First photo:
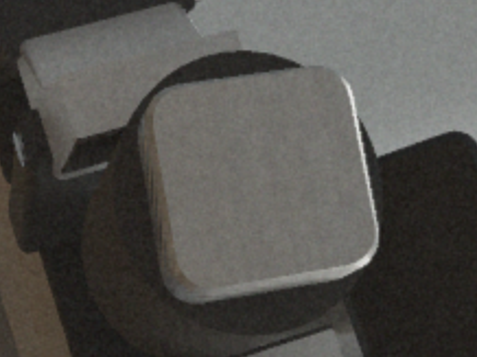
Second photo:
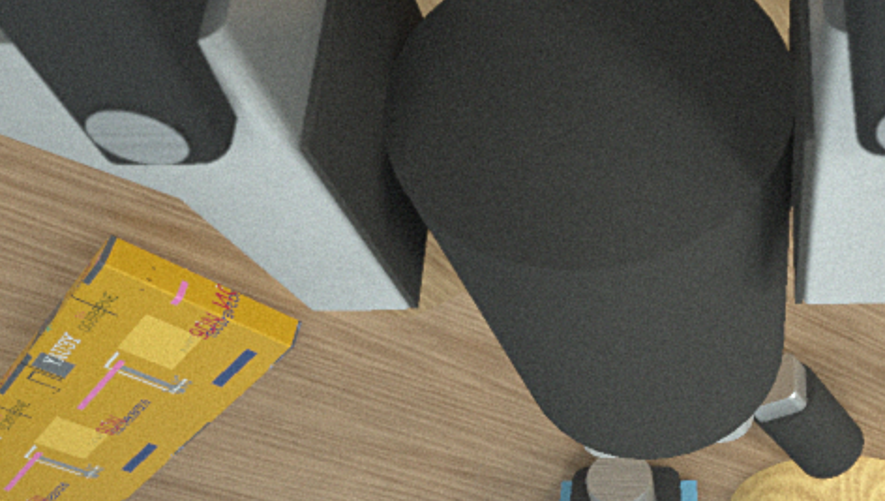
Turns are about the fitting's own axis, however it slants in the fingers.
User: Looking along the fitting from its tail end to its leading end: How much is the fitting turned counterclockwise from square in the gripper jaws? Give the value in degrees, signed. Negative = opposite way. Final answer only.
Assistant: 8
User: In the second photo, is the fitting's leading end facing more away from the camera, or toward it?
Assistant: Away
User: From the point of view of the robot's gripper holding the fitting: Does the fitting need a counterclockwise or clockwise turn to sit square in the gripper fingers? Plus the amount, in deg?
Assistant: Clockwise, 8°
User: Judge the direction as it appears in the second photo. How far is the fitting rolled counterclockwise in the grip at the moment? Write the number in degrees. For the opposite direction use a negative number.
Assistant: 8
